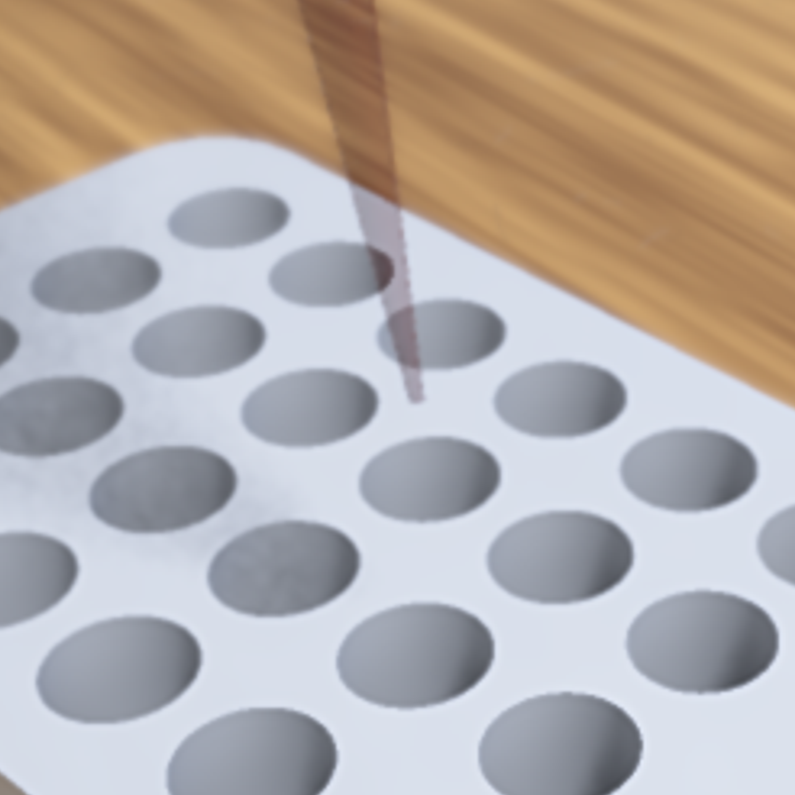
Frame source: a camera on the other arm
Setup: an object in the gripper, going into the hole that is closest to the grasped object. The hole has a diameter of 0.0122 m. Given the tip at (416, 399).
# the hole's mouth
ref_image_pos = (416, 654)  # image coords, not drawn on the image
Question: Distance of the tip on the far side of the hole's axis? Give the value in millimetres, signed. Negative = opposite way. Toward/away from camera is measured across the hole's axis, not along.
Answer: -2.8
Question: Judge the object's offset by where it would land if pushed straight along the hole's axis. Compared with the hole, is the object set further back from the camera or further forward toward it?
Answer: Further forward
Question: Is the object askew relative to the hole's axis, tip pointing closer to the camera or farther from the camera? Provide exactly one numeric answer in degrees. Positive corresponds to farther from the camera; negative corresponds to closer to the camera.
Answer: 6
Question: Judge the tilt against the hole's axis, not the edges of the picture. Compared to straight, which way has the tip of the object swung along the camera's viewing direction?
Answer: Away from the camera
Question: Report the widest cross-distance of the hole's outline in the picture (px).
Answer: 160
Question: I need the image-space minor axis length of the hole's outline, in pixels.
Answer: 105
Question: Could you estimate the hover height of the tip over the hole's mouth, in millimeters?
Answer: 24.9
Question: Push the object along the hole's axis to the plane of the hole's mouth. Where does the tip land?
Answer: (464, 671)
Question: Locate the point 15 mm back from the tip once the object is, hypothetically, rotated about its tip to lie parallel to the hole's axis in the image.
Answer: (380, 190)
